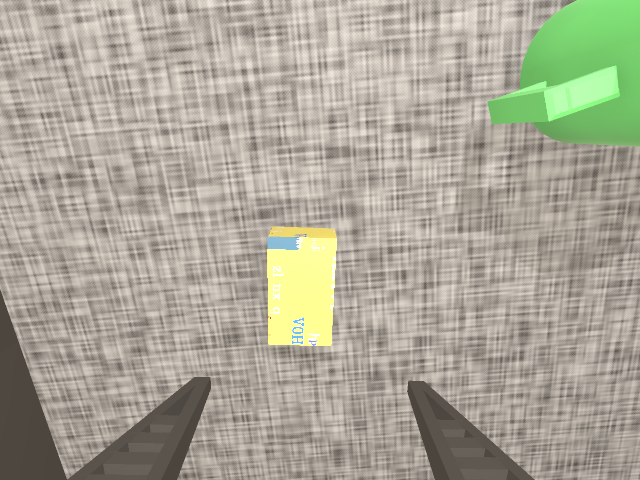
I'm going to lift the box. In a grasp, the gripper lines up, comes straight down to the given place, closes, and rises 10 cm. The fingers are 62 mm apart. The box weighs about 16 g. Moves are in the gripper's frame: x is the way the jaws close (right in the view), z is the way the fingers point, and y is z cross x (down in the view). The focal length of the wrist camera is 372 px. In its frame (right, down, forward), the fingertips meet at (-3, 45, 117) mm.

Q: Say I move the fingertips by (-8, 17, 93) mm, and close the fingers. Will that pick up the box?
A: No

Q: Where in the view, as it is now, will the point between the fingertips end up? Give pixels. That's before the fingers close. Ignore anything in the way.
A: (297, 302)

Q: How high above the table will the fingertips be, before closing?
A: 34 mm
